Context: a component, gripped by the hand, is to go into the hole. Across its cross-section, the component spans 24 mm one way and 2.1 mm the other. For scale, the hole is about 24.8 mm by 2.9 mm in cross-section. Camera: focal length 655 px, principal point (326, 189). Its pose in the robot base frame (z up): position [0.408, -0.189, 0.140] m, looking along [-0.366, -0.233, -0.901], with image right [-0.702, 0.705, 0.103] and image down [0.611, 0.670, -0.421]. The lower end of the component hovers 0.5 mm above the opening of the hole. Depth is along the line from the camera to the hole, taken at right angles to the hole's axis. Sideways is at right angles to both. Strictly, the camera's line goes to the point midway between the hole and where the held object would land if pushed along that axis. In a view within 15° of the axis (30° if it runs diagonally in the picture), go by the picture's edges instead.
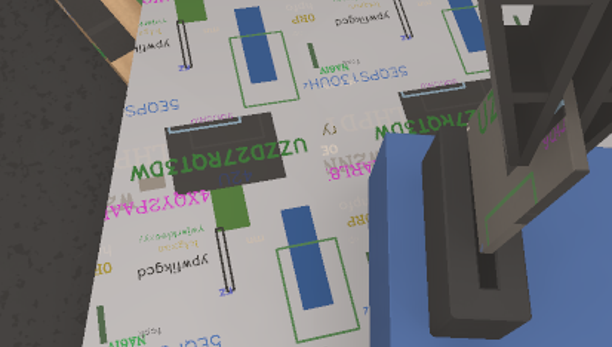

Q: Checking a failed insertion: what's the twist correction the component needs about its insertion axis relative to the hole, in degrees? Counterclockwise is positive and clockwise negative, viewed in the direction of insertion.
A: -2°
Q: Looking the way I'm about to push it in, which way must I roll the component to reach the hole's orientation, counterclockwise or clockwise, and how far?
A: Clockwise, 2°.
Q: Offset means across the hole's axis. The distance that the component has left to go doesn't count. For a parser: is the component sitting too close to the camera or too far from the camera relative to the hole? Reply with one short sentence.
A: It is too far from the camera.
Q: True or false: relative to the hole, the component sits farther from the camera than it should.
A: True
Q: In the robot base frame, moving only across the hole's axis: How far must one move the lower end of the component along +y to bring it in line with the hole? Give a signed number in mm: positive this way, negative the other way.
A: 4.1
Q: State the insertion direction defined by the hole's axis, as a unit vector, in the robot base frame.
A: [0.00, 0.00, -1.00]
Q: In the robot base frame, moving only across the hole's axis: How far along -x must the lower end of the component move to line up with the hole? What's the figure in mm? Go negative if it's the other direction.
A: -3.4
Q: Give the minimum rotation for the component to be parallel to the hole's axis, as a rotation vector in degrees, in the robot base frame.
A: [3, 1, 0]
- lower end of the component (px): (478, 186)
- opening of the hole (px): (483, 216)
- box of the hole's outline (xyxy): [469, 150, 498, 288]
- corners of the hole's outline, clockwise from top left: (469, 150), (485, 152), (498, 288), (480, 287)
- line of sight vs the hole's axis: 30°
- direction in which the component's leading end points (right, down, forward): [-0.14, 0.40, 0.91]
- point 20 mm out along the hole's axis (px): (528, 161)
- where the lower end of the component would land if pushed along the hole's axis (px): (477, 187)
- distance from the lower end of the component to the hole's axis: 5.3 mm
